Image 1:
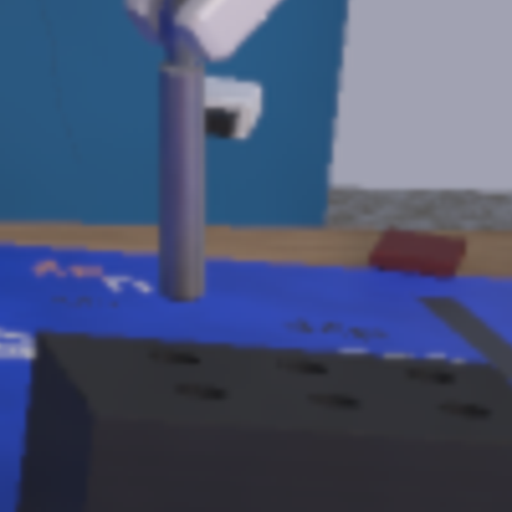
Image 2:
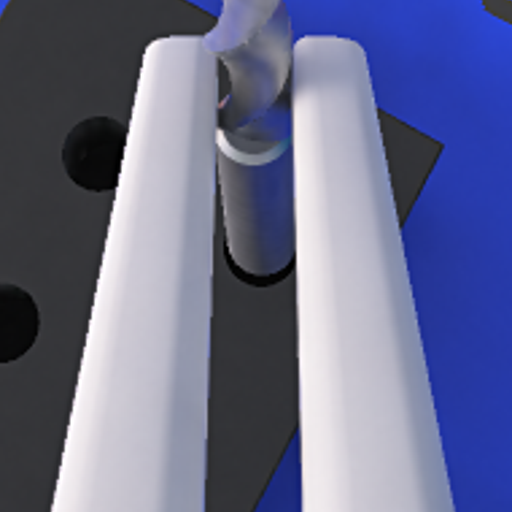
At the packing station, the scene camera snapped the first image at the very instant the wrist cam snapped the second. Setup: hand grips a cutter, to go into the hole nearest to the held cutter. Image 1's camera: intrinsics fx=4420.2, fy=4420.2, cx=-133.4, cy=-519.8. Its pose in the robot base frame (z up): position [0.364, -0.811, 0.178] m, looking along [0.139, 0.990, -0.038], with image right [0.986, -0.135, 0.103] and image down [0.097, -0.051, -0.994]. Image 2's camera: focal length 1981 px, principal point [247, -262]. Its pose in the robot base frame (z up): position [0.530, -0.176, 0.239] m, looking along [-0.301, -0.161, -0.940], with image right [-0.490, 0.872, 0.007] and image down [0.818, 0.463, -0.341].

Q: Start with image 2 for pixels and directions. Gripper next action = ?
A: Tilt the cutter's tail end 9.9 degrees toward the bottom of the picture, pivoting on its leading end. Then guide it straight in.
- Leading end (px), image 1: [182, 295]
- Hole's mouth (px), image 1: [173, 357]
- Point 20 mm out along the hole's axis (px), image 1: [188, 222]
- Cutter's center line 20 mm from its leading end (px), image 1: [181, 164]
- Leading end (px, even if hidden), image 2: [262, 242]
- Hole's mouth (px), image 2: [261, 247]
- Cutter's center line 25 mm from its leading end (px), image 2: [256, 162]
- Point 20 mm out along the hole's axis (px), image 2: [264, 226]
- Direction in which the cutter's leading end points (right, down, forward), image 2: [0.03, 0.50, 0.87]
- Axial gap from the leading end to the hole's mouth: 9.2 mm
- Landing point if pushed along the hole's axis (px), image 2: [261, 251]
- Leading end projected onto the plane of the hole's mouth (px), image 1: [175, 357]
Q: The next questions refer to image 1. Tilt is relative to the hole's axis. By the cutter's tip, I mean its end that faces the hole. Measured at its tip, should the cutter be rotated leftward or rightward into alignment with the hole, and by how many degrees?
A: Leftward, 6.0°
